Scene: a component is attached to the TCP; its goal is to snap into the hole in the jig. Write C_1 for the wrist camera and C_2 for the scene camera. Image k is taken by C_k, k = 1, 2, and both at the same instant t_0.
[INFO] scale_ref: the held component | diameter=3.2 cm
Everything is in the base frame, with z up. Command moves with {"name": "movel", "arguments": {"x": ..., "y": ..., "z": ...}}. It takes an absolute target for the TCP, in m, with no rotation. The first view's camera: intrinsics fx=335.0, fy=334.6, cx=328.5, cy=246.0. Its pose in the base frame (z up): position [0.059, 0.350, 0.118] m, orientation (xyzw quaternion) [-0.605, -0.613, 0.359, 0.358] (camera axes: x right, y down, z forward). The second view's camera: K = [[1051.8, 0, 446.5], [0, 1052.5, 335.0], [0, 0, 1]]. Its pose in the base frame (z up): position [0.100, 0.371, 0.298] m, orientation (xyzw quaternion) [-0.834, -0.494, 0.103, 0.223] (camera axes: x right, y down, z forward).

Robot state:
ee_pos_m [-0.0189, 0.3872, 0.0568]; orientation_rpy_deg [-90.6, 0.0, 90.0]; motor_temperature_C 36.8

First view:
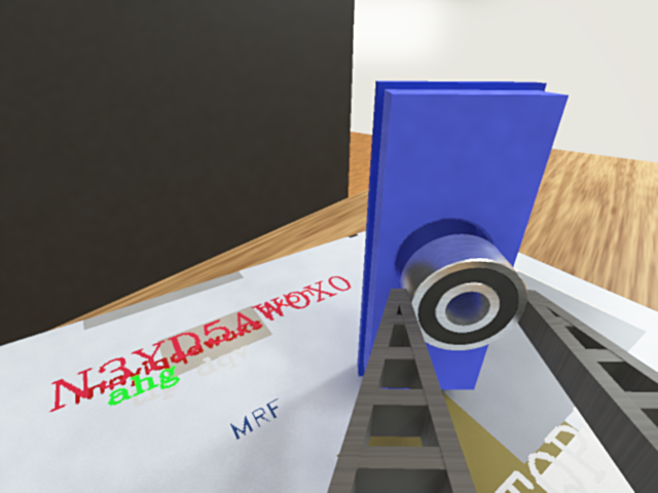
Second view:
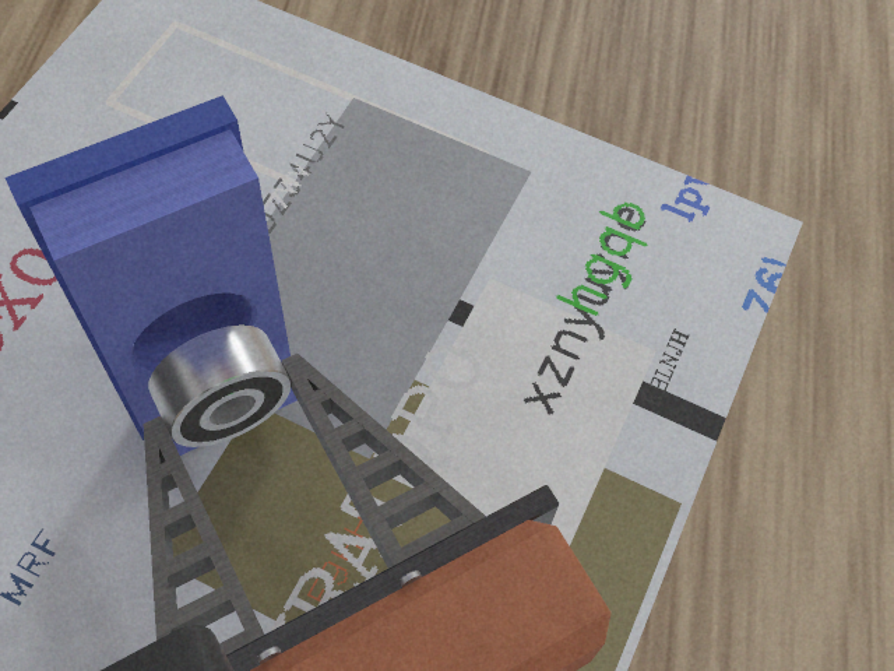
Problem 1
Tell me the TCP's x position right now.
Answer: -0.0189
